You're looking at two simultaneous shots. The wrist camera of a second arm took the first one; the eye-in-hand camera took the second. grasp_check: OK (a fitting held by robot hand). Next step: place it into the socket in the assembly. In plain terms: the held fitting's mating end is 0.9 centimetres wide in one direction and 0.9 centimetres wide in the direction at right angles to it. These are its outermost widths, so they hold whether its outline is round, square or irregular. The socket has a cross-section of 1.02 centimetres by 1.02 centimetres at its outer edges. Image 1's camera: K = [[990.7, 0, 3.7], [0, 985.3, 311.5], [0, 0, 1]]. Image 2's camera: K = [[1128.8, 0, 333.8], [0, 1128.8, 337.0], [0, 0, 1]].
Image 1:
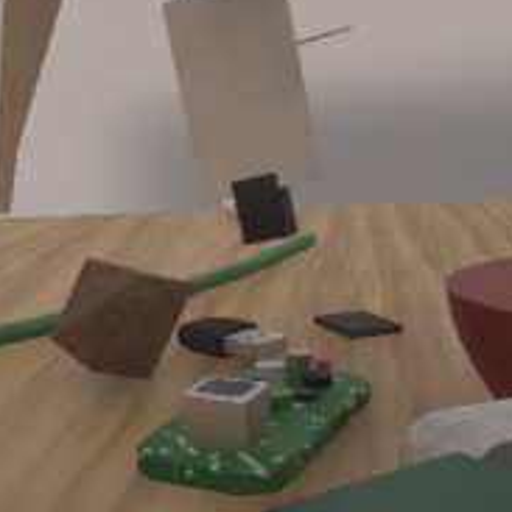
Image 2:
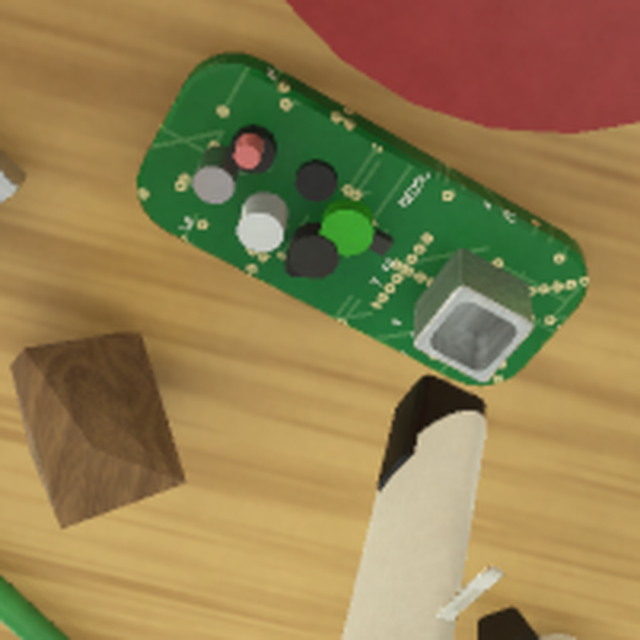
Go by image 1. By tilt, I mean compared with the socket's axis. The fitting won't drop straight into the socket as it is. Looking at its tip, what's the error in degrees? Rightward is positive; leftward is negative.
+9.7°
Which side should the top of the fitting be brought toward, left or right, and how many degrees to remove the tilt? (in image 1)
Right, 9.7°
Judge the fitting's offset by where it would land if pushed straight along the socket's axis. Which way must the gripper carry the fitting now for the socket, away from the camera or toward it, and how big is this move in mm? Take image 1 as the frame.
Toward the camera, 6 mm.
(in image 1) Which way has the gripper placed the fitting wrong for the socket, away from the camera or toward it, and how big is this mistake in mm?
Away from the camera, 6 mm.
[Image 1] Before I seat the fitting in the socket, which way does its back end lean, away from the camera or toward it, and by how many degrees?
Away from the camera, by 6.5 degrees.
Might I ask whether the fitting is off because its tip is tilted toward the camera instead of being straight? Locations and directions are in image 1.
Yes
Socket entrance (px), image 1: (226, 387)
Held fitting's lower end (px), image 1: (271, 239)
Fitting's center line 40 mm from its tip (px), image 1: (229, 34)
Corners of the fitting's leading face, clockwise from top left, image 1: (243, 245), (256, 241), (298, 233), (286, 237)
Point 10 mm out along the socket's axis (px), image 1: (224, 337)
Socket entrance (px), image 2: (473, 337)
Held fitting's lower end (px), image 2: (440, 405)
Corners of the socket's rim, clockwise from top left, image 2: (463, 296), (522, 328), (482, 375), (424, 345)
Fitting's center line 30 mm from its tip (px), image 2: (396, 622)
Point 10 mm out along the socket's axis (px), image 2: (474, 380)
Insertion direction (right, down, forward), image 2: [0.08, -0.59, 0.80]
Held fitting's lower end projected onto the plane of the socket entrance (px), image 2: (441, 278)
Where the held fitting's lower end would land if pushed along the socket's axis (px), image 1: (274, 377)
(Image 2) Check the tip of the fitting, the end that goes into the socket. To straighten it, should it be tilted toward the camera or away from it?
Away from it
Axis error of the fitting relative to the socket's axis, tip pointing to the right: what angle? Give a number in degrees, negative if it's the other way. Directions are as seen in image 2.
8.3
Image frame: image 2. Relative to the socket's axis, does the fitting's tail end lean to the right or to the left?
Left
